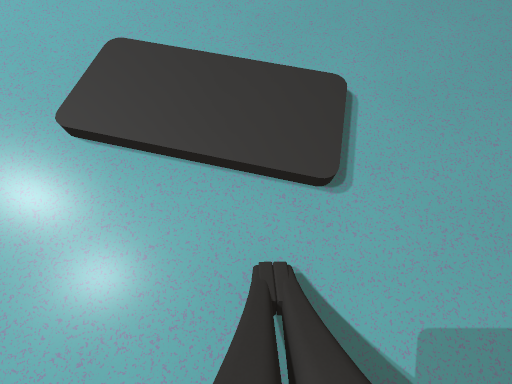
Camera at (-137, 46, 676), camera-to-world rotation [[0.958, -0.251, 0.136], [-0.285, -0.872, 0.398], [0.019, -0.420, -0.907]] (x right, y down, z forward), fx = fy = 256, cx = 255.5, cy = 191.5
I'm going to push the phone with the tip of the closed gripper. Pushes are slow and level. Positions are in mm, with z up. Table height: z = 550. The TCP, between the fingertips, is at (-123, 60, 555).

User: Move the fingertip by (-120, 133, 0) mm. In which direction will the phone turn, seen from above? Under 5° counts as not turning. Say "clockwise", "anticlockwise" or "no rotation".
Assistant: no rotation

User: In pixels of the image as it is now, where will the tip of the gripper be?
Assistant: (14, 107)
